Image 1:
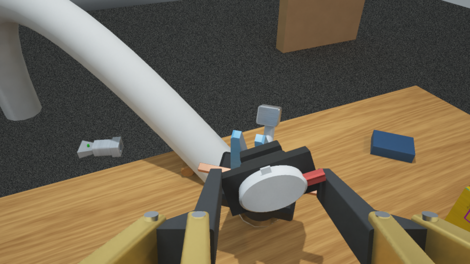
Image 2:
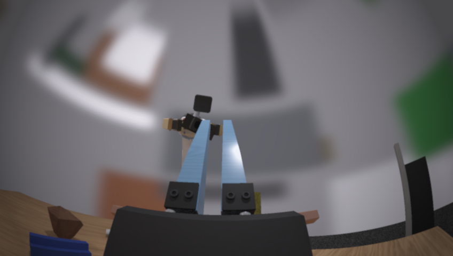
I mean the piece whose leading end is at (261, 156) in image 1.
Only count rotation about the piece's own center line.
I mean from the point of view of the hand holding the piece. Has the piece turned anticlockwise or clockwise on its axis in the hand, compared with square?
anticlockwise

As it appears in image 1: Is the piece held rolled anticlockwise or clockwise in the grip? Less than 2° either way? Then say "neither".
anticlockwise
